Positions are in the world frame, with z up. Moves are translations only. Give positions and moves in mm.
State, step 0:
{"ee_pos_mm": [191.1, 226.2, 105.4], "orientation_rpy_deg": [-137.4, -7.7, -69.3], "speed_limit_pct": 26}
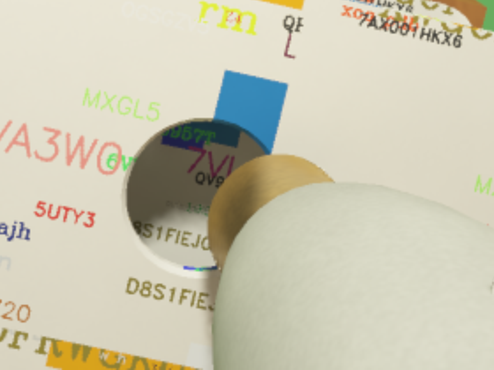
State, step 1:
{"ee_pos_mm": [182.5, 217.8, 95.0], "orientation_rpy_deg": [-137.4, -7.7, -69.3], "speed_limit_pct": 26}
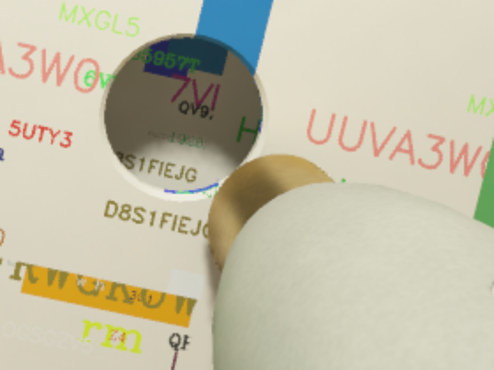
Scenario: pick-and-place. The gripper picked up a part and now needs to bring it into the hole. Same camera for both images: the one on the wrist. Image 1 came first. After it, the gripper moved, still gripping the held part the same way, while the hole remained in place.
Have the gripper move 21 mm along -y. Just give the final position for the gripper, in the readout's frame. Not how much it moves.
[182.5, 196.8, 95.0]
